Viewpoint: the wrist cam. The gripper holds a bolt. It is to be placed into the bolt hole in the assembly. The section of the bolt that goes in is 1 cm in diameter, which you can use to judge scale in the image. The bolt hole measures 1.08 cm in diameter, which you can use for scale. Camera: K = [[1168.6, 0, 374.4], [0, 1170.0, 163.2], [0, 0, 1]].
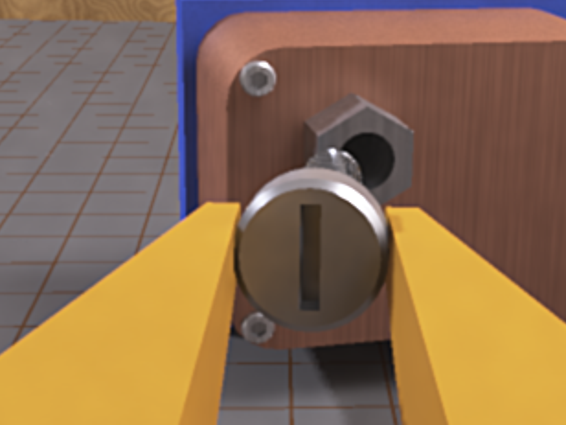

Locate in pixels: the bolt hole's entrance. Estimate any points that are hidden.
(365, 161)

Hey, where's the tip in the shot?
(332, 177)

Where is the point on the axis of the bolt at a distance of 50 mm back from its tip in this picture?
(314, 241)

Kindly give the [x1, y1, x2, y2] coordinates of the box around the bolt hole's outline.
[336, 132, 394, 190]

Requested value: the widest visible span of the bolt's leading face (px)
57 px

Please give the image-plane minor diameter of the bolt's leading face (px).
55 px

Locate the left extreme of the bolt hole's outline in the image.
(336, 164)

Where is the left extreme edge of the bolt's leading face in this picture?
(304, 178)

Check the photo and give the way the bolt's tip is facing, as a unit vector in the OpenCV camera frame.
[0.01, -0.15, 0.99]

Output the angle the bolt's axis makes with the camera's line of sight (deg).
10°

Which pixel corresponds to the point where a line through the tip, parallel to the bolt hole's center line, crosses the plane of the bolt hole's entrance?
(321, 164)

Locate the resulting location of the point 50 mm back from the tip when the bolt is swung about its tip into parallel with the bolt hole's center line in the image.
(424, 287)

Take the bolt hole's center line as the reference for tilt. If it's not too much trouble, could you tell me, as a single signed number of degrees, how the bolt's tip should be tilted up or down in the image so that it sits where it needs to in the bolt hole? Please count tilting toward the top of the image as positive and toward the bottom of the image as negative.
+8°

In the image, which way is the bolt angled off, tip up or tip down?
Tip down
